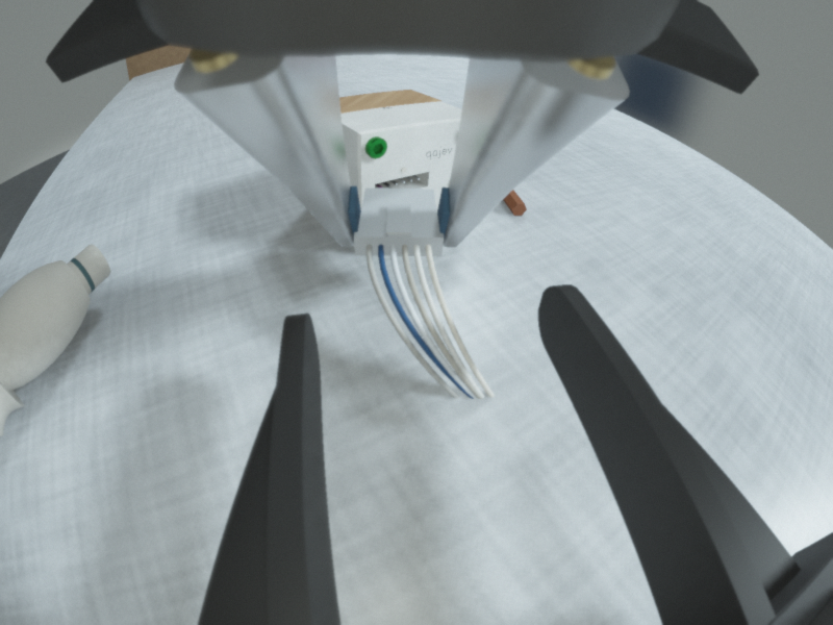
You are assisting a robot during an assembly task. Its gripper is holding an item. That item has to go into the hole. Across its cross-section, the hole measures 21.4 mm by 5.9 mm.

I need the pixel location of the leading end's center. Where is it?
[399, 195]
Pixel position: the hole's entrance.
[402, 185]
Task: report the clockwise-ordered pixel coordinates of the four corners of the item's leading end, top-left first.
[365, 187], [433, 188], [432, 203], [365, 203]
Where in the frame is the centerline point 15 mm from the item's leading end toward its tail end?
[398, 221]
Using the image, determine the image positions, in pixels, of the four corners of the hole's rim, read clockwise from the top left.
[375, 184], [429, 171], [428, 186], [375, 199]
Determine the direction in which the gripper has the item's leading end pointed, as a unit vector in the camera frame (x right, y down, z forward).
[-0.03, -0.72, 0.69]
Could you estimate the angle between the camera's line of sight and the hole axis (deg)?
42
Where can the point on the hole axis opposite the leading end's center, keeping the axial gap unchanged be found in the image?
[417, 195]
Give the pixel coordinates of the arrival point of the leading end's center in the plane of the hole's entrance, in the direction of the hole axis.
[385, 185]
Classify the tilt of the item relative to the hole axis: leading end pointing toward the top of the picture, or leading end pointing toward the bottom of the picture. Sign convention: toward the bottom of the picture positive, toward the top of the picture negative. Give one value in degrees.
-22
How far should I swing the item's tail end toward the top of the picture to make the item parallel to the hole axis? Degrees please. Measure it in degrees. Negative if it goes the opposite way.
22
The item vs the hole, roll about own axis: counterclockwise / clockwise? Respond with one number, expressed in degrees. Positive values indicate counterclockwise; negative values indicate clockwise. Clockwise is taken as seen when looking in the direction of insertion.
2
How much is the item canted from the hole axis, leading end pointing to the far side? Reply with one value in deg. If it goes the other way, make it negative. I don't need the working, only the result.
24
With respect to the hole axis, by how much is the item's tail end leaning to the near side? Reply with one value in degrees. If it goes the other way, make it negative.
24
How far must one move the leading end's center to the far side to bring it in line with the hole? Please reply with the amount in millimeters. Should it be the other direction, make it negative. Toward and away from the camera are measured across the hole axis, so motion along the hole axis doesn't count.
6
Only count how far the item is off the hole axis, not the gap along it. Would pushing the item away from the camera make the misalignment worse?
No
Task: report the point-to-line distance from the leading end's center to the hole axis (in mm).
7
